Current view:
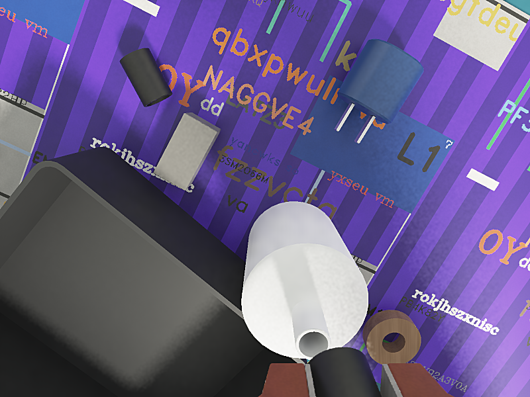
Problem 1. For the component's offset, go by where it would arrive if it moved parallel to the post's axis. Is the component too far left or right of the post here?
right
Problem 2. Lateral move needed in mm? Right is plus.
-4.9 mm
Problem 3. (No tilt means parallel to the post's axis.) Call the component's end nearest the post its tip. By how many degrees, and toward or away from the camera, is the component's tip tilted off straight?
18 degrees, toward the camera.
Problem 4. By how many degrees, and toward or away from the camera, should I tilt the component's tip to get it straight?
18 degrees, away from the camera.
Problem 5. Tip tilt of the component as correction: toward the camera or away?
As correction, the tip should be tilted 18° away from the camera.
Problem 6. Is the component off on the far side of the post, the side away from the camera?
No
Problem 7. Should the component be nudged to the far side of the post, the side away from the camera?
Yes
